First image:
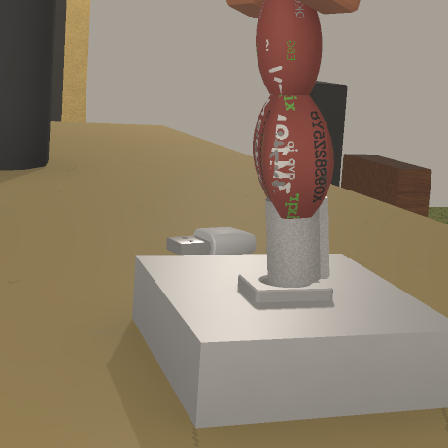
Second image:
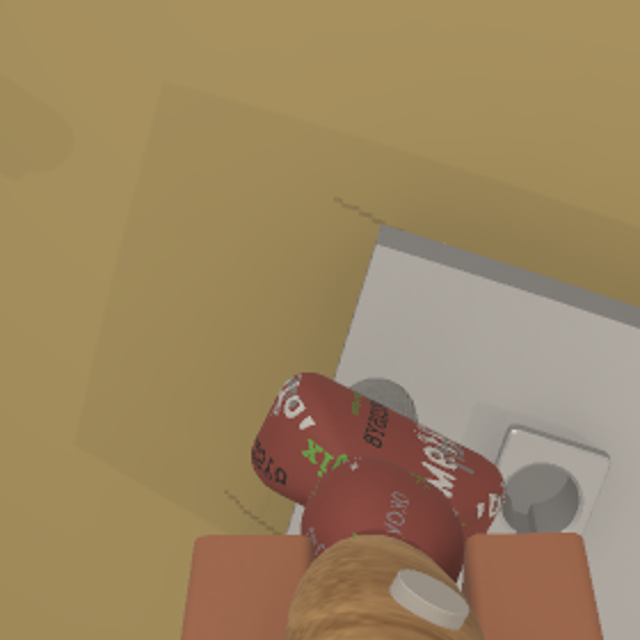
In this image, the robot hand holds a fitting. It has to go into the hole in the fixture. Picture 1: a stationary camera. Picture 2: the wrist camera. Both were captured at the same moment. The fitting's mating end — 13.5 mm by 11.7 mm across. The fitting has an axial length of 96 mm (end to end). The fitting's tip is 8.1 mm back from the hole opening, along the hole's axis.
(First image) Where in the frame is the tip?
[294, 279]
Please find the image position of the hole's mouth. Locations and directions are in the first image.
[285, 280]
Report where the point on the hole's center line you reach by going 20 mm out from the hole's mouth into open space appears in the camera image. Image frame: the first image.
[291, 203]
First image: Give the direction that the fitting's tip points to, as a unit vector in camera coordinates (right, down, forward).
[0.02, 0.99, 0.13]
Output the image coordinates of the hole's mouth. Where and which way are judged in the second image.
[540, 503]
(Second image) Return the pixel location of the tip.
[375, 416]
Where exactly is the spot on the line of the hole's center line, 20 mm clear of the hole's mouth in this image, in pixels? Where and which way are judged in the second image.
[552, 558]
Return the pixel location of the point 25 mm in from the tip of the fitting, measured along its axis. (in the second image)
[378, 465]
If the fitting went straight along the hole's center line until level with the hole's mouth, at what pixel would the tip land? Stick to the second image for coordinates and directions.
[378, 399]
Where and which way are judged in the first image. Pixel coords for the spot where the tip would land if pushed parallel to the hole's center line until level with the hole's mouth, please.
[291, 314]
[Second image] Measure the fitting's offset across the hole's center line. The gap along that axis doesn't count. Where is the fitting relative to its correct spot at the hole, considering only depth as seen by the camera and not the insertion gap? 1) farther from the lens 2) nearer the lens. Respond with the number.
2
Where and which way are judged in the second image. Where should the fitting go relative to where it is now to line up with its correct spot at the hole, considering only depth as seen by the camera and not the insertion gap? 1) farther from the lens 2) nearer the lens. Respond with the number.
1
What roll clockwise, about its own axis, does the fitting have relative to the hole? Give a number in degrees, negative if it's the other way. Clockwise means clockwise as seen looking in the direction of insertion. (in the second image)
10
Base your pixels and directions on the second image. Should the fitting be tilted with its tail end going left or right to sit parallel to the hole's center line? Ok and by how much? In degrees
4 deg left
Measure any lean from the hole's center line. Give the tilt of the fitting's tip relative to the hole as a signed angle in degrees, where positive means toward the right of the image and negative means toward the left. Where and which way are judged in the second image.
-4°
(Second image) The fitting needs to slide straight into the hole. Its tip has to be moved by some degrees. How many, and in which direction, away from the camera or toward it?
4 degrees, toward the camera.
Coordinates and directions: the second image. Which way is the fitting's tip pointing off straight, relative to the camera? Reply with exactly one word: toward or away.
away
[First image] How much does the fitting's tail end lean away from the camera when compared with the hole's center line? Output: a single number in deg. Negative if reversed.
0
